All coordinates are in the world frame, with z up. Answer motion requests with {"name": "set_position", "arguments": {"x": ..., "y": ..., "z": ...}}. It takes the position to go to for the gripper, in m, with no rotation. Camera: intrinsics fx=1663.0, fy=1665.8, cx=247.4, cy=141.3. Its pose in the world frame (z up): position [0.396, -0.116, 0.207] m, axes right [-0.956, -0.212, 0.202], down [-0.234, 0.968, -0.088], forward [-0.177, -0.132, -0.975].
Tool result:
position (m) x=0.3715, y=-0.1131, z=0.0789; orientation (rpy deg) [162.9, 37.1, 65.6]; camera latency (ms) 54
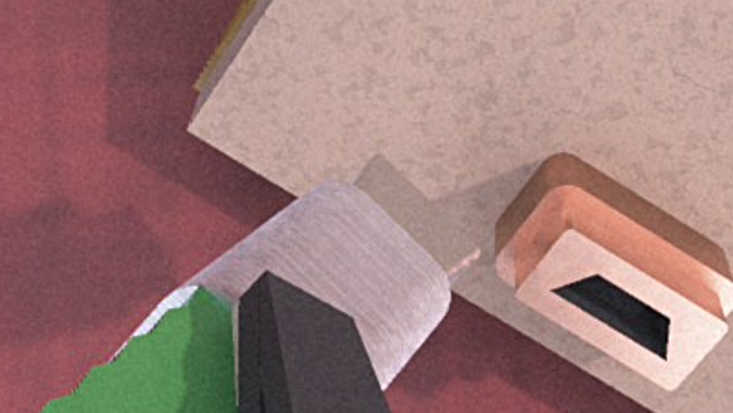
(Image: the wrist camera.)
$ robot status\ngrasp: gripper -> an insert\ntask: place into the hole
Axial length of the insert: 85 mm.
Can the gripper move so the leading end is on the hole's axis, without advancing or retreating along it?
{"name": "set_position", "arguments": {"x": 0.3468, "y": -0.1064, "z": 0.0796}}
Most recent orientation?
[162.9, 37.1, 65.6]
